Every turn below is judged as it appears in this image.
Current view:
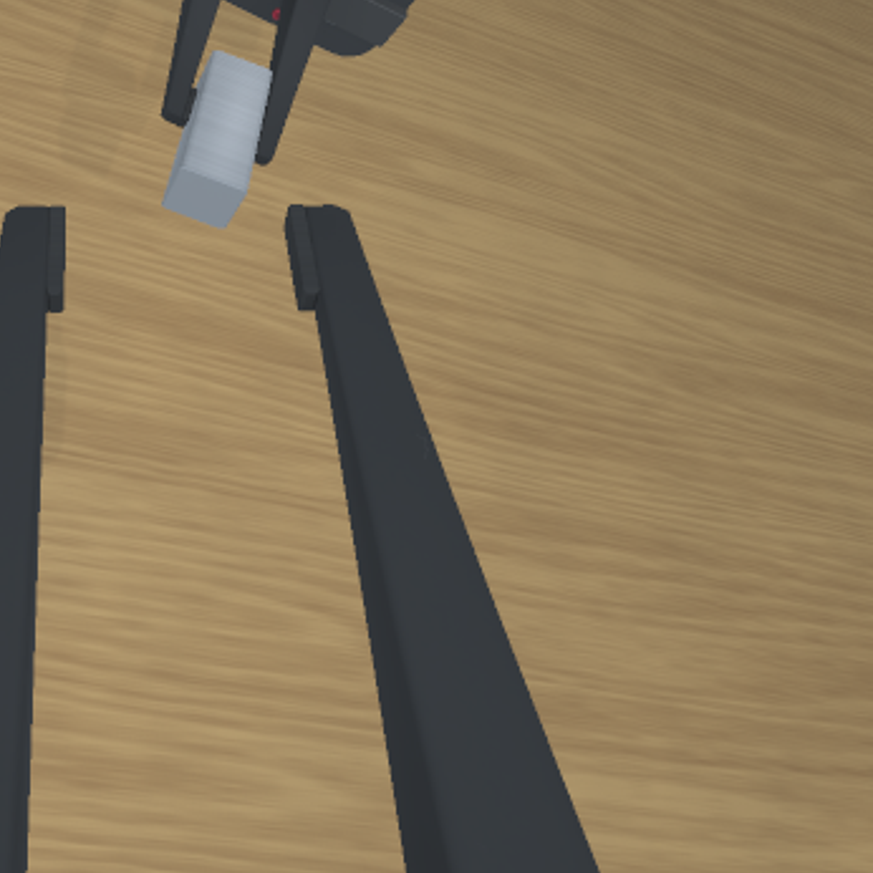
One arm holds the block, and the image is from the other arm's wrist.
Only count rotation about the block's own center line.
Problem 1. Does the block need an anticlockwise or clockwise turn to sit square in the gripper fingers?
Clockwise
